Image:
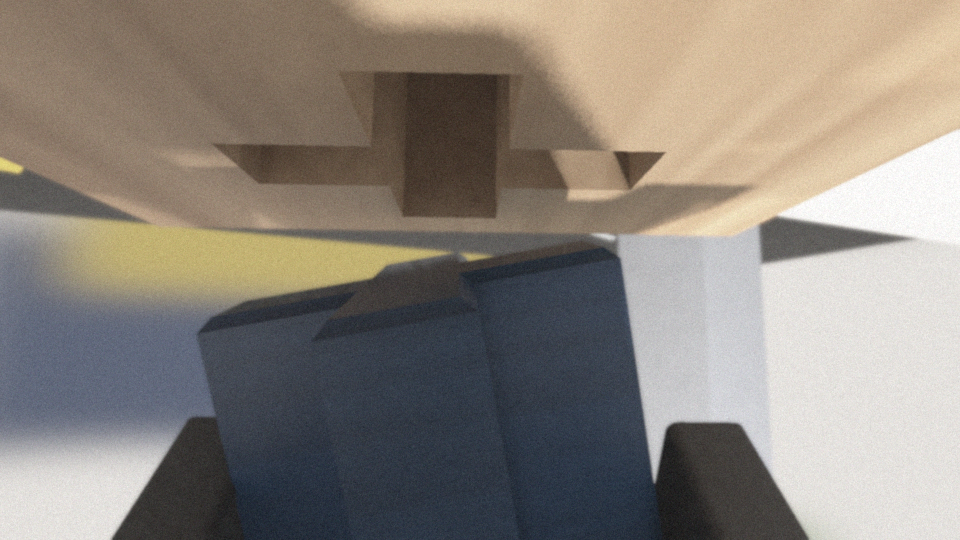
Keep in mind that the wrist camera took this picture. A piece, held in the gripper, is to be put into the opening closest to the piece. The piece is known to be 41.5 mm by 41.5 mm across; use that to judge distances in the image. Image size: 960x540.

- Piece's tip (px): [412, 275]
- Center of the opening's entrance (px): [443, 169]
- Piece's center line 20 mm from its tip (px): [445, 452]
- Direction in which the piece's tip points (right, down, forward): [-0.17, -0.98, -0.12]
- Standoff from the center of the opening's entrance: 10.4 mm
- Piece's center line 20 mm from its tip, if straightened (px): [406, 471]
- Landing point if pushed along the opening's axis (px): [415, 180]
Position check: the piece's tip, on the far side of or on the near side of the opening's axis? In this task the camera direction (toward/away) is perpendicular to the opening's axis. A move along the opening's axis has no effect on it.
Far side
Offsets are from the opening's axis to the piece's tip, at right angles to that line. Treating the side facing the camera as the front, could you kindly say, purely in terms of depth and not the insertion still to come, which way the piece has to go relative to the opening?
Toward the front
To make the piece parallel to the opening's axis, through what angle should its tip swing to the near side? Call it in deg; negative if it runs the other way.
-15
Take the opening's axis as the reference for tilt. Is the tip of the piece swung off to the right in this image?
No.
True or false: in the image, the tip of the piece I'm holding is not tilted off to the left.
False
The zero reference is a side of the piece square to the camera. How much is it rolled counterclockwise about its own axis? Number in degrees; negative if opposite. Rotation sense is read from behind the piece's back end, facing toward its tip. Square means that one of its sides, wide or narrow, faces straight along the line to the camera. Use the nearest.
5
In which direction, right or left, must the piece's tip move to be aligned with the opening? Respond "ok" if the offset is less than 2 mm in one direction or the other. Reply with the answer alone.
Right
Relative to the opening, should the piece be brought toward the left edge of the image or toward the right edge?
It should be brought toward the right edge.
